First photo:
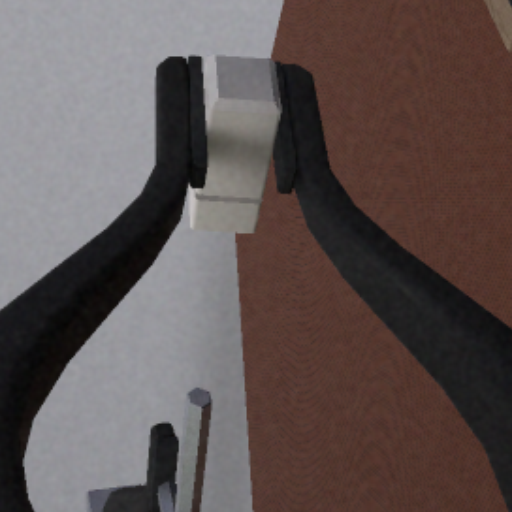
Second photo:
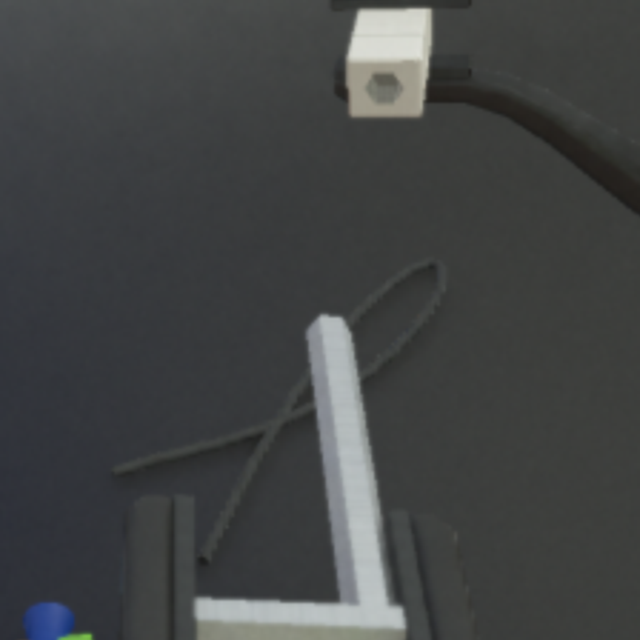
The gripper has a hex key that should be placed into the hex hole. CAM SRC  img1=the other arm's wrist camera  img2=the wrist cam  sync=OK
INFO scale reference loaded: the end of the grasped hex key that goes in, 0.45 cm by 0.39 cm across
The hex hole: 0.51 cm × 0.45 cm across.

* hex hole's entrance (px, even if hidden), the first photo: x=220, y=204
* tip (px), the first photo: x=199, y=397
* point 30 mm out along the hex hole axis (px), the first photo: x=197, y=332
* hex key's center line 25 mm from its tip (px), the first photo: x=188, y=500
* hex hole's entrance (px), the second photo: x=384, y=88
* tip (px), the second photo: x=328, y=330
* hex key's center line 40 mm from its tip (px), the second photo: x=370, y=617
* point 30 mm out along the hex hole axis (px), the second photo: x=362, y=206
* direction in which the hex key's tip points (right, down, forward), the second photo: [0.02, -0.53, 0.85]
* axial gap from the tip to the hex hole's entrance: 50.9 mm
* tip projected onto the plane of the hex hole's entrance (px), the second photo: x=371, y=106
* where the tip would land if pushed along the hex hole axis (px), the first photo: x=238, y=195
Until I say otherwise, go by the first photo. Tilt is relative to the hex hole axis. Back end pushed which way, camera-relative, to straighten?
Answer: Away from the camera.
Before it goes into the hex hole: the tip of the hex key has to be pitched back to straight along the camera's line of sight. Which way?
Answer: Toward the lens
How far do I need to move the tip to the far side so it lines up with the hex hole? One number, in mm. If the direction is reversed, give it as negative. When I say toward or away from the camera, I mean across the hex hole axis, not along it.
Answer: -2.3
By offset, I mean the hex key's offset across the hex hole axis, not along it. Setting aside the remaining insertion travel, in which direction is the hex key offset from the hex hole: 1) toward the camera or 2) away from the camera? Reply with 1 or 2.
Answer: 2
